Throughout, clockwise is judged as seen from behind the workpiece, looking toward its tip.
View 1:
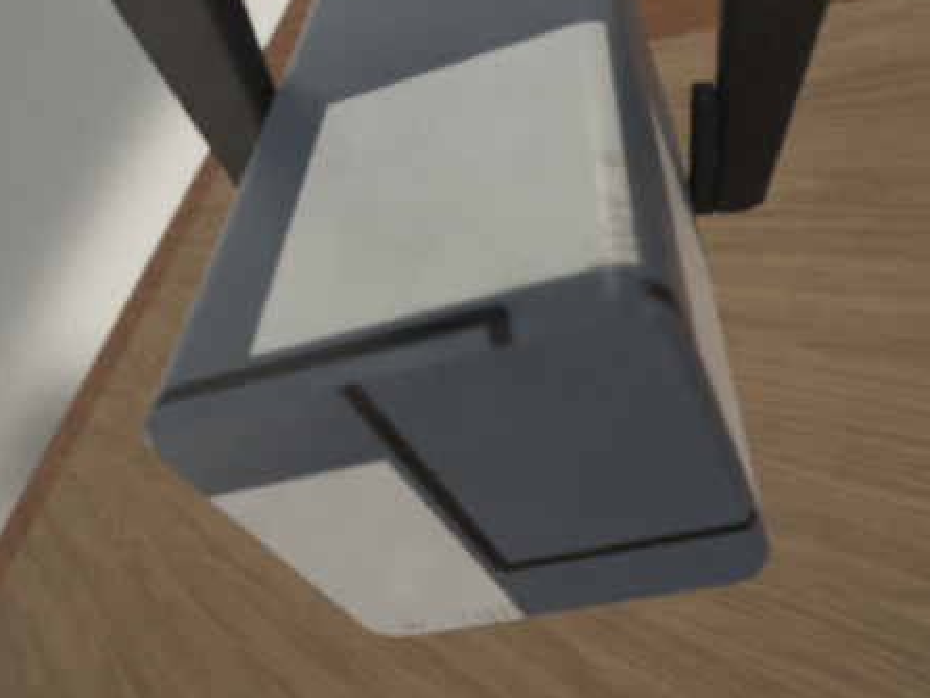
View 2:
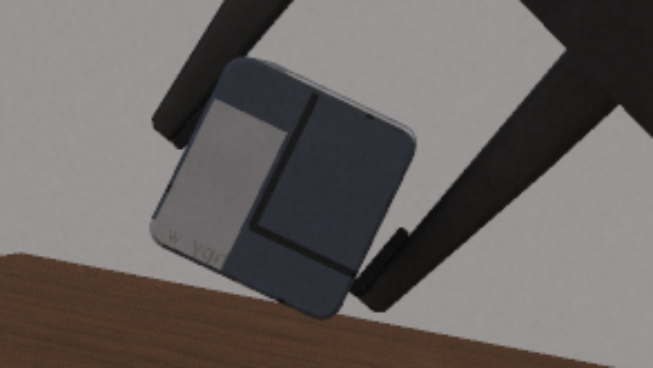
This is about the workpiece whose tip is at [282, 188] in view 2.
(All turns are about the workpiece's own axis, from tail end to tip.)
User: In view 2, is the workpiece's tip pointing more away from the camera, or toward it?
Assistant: toward
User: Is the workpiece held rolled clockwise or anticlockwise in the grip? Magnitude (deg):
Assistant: 14.5° clockwise
